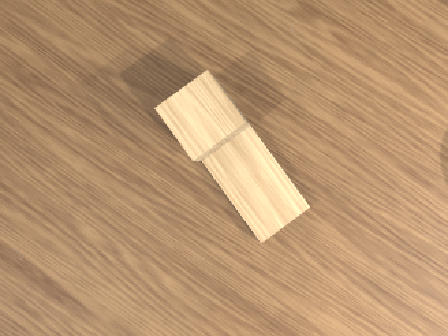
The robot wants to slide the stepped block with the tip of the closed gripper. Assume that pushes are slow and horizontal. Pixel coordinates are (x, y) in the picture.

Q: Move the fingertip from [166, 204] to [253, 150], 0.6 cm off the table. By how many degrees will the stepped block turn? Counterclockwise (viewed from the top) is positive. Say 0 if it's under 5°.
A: 42
